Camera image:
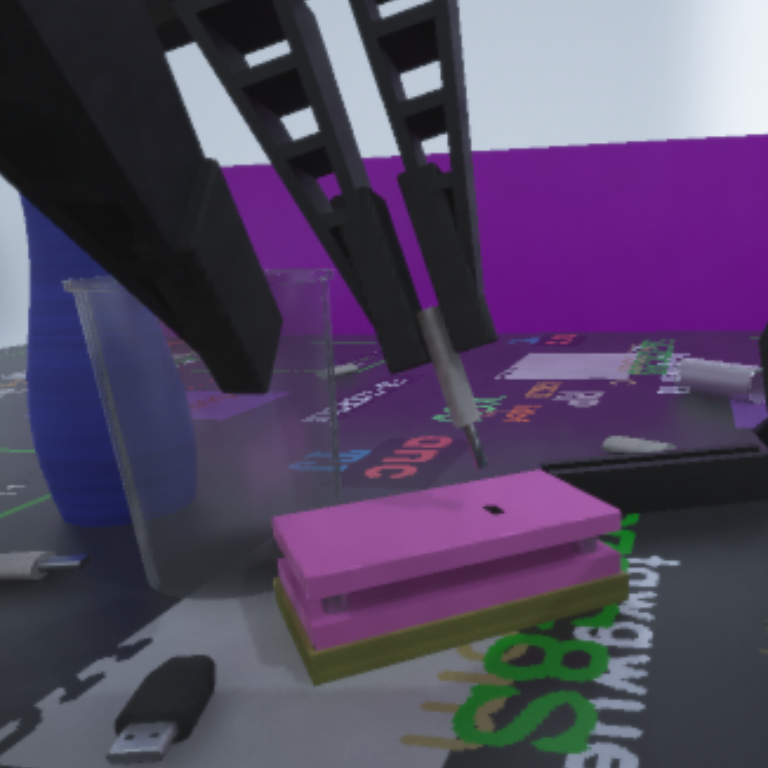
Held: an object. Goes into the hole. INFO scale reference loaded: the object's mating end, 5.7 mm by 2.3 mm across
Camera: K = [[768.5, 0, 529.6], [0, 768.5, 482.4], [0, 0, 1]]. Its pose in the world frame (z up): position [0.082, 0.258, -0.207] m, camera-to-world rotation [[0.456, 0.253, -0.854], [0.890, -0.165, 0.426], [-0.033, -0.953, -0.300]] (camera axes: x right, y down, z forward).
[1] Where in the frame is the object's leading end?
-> (482, 467)
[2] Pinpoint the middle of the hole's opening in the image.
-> (493, 509)
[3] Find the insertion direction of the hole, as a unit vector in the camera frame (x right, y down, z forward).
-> [0.03, 0.95, 0.30]
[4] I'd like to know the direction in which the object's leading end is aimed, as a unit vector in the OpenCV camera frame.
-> [0.30, 0.94, 0.18]
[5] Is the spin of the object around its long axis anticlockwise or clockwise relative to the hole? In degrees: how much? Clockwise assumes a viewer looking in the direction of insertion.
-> Unclear from this view: somewhere between 49° clockwise and 8° clockwise. A closer look or another angle would help.
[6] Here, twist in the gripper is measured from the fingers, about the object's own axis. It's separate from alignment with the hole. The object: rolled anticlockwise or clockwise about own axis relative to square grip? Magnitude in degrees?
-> Unclear from this view: somewhere between 11° clockwise and 30° anticlockwise. A closer look or another angle would help.
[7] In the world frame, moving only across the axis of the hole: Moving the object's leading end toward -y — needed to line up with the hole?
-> No
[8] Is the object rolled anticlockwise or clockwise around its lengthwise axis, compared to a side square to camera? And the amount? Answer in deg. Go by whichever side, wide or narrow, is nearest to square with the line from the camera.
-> Unclear from this view: probably between 17° clockwise and 23° anticlockwise. I'd look again from closer, or from another side.
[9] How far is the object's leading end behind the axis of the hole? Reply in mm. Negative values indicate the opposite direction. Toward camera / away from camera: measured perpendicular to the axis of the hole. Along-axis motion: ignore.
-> -1
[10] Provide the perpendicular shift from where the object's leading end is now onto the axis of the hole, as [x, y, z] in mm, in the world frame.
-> [0.0, 2.1, 0.0]
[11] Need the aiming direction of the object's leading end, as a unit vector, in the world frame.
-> [0.22, 0.19, -0.96]
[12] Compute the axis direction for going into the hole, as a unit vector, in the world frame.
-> [0.00, 0.00, -1.00]
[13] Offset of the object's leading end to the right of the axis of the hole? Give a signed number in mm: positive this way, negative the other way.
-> -2
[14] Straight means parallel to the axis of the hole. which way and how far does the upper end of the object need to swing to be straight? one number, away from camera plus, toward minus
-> -8°
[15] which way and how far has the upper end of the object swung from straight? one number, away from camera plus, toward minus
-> +8°
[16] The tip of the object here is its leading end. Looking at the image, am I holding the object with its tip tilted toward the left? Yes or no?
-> No
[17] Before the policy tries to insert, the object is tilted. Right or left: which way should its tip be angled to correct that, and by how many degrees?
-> Left, 15 degrees
